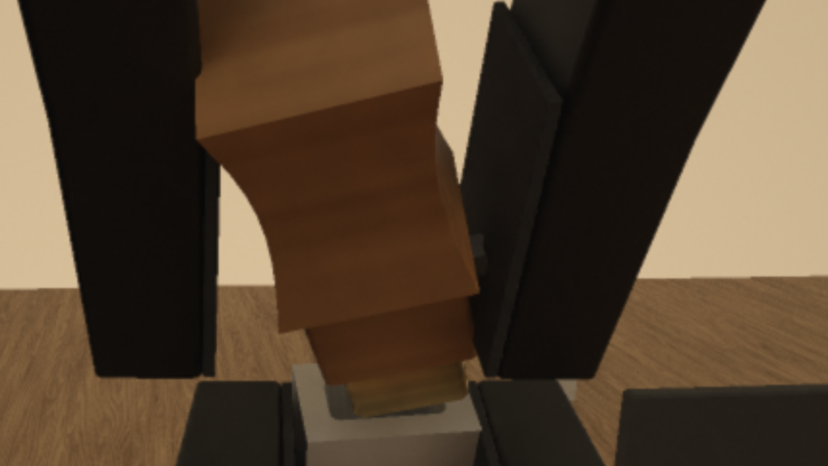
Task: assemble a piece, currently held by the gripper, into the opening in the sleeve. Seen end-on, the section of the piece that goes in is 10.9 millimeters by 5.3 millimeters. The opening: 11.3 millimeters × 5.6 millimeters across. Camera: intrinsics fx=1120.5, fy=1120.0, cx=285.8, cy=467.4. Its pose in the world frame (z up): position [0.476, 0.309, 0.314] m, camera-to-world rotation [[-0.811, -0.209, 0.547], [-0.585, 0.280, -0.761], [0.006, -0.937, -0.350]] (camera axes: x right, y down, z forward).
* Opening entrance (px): [384, 396]
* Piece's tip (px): [409, 387]
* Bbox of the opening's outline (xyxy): [322, 373, 448, 420]
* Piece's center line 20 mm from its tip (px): [369, 245]
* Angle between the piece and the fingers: 24 degrees
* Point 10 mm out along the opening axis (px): [394, 314]
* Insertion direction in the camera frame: [-0.03, 0.69, 0.72]
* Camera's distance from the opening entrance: 10.8 cm
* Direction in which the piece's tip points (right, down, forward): [0.25, 0.51, 0.83]
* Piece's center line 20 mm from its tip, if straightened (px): [436, 205]
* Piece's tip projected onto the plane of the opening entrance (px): [407, 402]

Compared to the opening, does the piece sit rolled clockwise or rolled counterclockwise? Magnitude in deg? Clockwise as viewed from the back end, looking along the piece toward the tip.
6 degrees clockwise

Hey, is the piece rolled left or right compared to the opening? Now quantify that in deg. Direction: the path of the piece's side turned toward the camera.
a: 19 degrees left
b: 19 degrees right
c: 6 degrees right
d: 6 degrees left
d

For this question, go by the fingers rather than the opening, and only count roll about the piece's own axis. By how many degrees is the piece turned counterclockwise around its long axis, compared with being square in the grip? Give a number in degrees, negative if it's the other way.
0

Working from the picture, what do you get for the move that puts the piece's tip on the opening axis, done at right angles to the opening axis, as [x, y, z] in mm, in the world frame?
[2.1, 0.7, 0.4]

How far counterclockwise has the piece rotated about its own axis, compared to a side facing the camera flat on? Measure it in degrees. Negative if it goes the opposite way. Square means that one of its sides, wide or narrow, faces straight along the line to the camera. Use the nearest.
-7

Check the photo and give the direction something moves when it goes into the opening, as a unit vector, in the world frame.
[0.27, -0.34, -0.90]

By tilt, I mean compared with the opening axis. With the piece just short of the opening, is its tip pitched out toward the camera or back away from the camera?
Back away from the camera

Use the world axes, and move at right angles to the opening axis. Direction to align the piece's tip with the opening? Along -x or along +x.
+x

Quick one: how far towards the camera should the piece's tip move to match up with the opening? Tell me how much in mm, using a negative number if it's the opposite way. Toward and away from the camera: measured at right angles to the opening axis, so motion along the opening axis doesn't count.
-0.4

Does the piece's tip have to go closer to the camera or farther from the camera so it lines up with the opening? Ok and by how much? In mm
0.4 mm farther

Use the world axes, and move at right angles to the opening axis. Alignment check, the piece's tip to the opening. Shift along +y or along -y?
+y

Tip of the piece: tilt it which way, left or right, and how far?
14° to the left

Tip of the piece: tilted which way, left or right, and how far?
14° to the right
